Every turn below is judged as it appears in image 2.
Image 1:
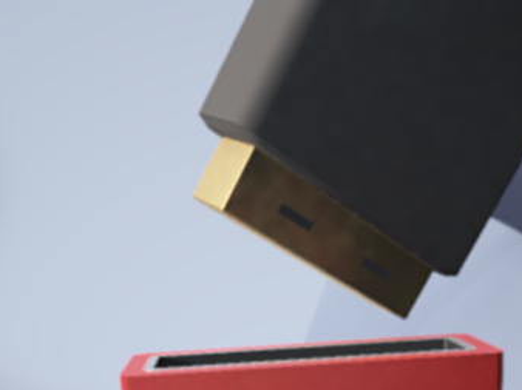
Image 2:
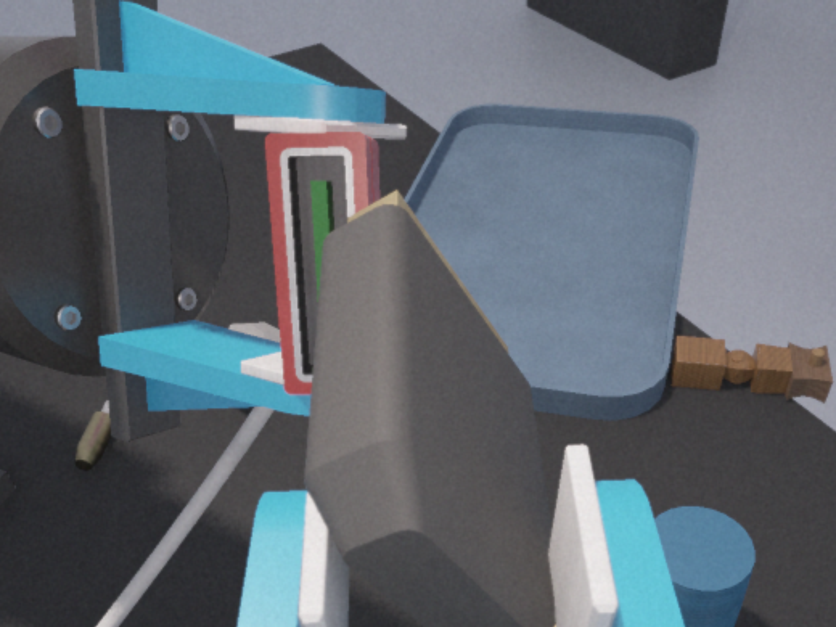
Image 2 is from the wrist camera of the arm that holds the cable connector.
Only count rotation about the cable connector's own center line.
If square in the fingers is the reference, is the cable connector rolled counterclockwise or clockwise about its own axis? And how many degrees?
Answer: counterclockwise, 30 degrees
